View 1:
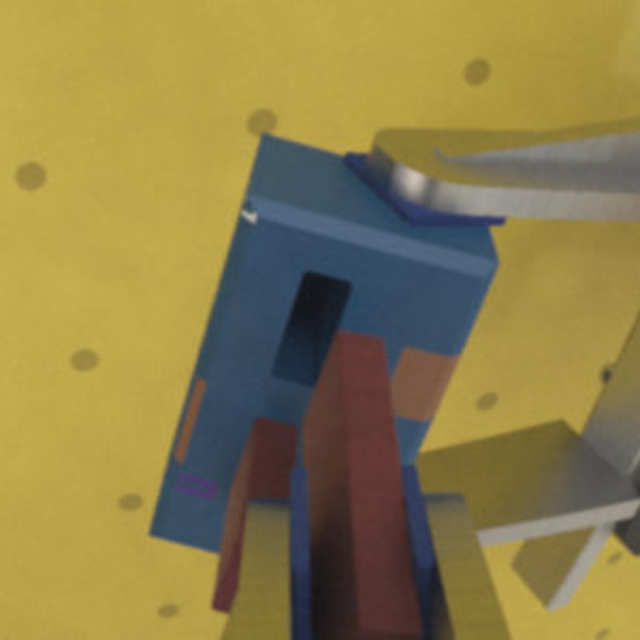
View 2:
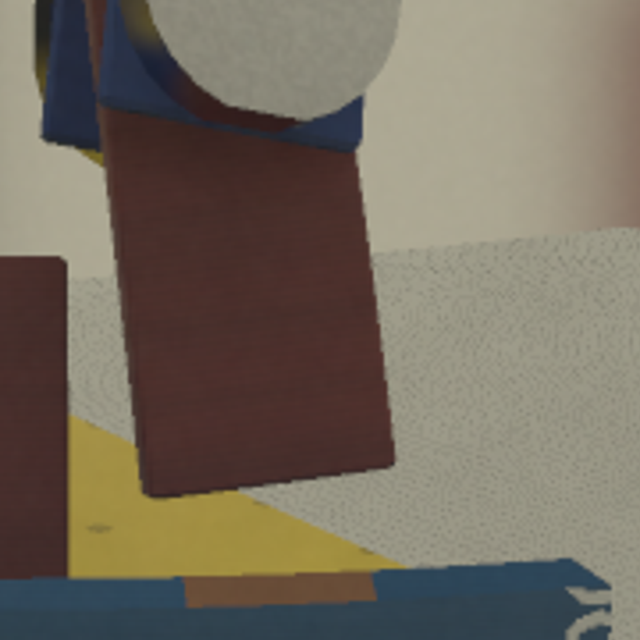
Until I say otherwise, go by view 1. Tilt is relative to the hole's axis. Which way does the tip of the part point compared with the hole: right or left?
Left

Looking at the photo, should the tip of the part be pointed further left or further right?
It should be pointed further right.

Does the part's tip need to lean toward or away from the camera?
It needs to lean away from the camera.

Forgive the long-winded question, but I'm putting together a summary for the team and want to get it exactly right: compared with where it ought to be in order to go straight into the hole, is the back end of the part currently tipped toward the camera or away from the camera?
Away

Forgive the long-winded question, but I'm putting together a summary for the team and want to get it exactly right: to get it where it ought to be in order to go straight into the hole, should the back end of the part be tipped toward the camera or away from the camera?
Toward

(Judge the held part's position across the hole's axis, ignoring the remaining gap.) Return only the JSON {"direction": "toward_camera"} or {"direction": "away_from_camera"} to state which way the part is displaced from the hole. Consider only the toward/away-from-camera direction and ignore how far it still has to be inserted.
{"direction": "away_from_camera"}

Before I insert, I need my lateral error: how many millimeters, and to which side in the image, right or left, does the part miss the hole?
4 mm, right

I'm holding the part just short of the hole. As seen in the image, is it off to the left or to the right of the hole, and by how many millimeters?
To the right, 4 mm

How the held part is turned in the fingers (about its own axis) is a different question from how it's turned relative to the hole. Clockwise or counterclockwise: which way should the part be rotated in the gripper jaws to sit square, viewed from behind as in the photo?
Counterclockwise
